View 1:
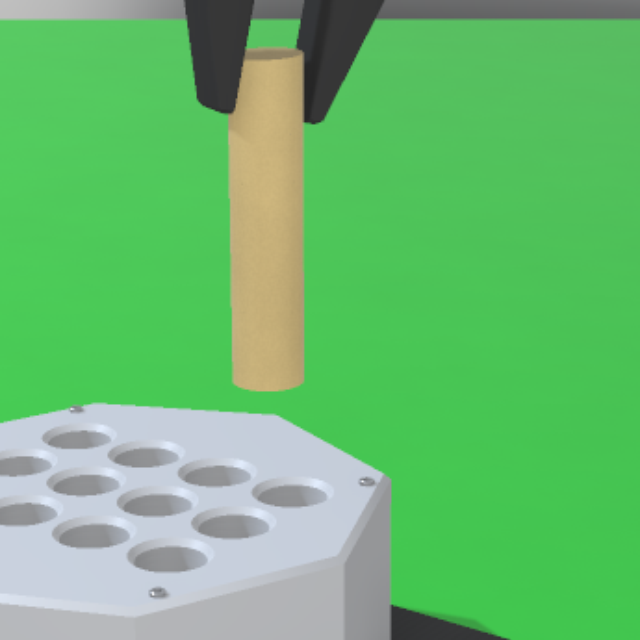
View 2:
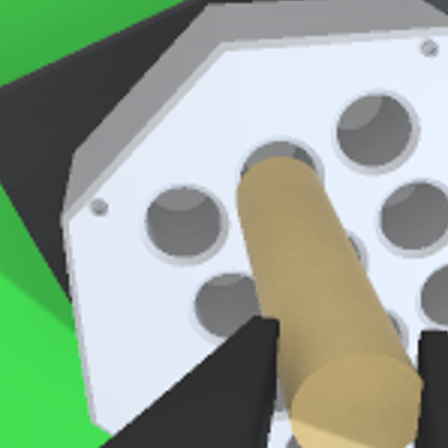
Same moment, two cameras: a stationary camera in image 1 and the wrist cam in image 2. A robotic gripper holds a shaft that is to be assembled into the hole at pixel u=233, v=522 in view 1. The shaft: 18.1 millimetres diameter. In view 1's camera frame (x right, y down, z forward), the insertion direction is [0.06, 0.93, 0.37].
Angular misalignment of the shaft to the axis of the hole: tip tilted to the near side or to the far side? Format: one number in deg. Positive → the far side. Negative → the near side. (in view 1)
0
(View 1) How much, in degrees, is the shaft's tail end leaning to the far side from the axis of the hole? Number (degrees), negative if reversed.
0
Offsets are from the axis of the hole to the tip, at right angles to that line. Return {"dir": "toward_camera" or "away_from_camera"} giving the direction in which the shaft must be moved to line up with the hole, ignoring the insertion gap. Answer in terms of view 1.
{"dir": "away_from_camera"}
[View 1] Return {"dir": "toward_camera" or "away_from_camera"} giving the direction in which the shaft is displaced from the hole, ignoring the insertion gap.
{"dir": "toward_camera"}
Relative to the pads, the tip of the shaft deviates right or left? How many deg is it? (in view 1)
Right, 12°
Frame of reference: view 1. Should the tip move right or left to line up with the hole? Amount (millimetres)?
Left, 9.8 mm
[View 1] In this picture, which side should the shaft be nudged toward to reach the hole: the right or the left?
It should be nudged toward the left.
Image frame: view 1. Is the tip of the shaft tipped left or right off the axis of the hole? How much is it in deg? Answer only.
0°
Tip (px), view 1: (268, 380)
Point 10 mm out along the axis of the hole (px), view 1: (232, 487)
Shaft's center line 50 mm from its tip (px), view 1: (266, 187)
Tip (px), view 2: (279, 198)
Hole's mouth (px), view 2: (279, 180)
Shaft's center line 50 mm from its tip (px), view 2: (319, 306)
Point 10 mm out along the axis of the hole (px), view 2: (285, 193)
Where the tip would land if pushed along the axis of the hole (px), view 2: (257, 138)
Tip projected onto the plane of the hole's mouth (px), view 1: (271, 532)
